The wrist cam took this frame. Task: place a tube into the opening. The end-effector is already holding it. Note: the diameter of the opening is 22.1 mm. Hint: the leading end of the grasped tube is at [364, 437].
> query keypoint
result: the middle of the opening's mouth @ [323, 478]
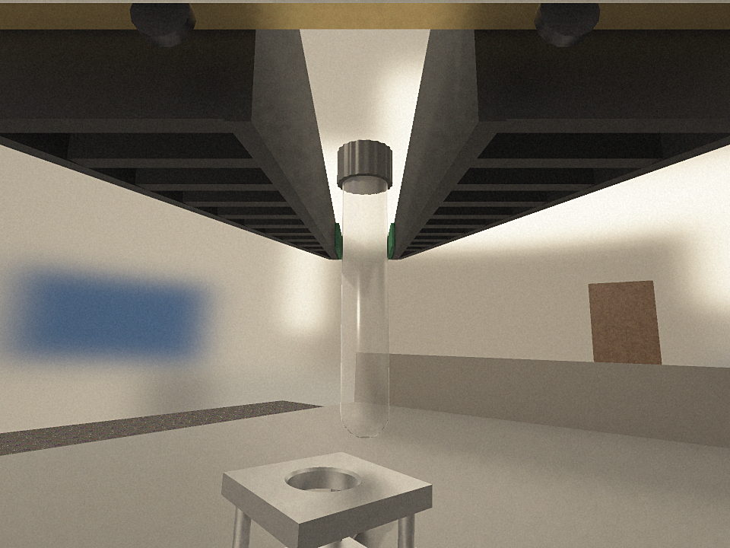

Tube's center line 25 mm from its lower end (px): [364, 369]
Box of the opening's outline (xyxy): [288, 467, 358, 490]
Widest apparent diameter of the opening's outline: 71 px
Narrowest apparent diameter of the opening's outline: 23 px
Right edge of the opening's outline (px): [358, 479]

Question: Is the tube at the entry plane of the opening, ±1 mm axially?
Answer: No
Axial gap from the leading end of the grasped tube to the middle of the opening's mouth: 7.6 mm
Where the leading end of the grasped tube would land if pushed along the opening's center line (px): [364, 459]
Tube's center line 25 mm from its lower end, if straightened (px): [367, 369]

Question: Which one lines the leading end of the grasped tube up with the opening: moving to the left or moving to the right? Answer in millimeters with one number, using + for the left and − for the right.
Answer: 13.6

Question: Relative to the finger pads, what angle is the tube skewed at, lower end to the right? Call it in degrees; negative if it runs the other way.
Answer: 0

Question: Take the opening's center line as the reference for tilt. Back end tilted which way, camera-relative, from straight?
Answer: Toward the camera.

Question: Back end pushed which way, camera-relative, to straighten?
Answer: Away from the camera.

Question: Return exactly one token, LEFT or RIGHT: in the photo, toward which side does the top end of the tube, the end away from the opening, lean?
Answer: LEFT

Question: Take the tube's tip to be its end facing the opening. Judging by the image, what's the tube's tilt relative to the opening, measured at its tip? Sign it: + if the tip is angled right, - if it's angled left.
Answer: 2°

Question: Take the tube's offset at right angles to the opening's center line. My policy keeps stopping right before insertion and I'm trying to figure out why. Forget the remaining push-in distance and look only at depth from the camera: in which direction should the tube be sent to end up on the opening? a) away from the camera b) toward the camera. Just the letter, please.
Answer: b

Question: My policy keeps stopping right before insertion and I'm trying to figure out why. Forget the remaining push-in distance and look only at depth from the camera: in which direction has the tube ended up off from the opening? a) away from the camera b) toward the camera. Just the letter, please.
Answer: a
